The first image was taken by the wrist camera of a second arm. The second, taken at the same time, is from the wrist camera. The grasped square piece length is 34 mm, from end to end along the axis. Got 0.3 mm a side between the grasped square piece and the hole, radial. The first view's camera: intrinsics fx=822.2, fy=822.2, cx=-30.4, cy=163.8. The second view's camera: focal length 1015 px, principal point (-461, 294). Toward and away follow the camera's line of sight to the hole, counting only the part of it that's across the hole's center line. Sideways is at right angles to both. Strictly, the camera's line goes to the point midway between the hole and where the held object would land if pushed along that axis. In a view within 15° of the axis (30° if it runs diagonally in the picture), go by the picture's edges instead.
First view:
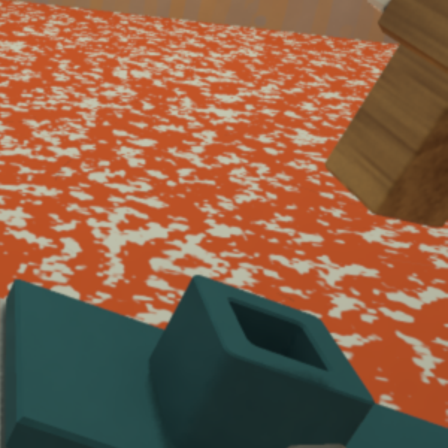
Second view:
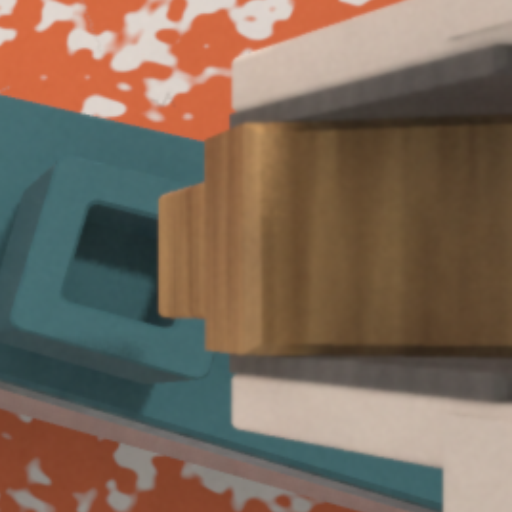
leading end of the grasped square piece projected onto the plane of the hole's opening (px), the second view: (136, 286)

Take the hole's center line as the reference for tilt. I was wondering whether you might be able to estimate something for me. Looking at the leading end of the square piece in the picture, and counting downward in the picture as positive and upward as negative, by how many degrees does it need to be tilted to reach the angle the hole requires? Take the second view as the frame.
+5°

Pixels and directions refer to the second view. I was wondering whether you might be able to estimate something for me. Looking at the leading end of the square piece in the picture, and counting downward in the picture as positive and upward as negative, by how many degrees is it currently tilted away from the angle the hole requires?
-5°
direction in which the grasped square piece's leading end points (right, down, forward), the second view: [0.26, 0.01, 0.97]
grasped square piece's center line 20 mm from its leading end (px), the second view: (308, 245)
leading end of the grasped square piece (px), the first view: (379, 197)
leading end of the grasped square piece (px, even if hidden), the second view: (226, 255)
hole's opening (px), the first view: (278, 332)
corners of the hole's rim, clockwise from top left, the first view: (228, 297), (302, 323), (332, 371), (251, 343)

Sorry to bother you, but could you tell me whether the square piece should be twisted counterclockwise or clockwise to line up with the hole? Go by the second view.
Clockwise

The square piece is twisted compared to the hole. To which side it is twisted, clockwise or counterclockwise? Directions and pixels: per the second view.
Counterclockwise
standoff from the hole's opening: 29.4 mm
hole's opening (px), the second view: (131, 264)
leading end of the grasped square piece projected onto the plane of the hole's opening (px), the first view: (290, 344)
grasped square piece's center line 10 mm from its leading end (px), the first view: (415, 144)

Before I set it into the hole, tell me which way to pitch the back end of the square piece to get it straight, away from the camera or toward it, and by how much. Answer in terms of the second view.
Away from the camera by 4°

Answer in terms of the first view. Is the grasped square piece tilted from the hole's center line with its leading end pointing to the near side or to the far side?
far side

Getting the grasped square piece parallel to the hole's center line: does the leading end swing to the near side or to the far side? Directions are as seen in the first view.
near side
